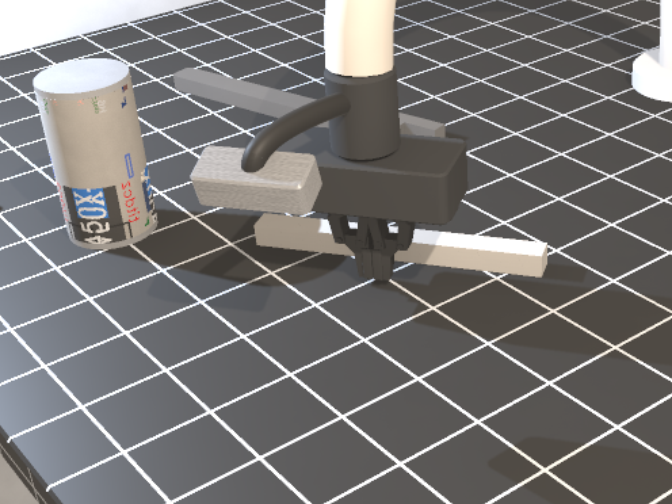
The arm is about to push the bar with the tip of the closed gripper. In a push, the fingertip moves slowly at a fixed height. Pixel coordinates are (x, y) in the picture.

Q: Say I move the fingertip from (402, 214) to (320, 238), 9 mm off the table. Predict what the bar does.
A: It slides, and turns counterclockwise by about 10° (seen from above).
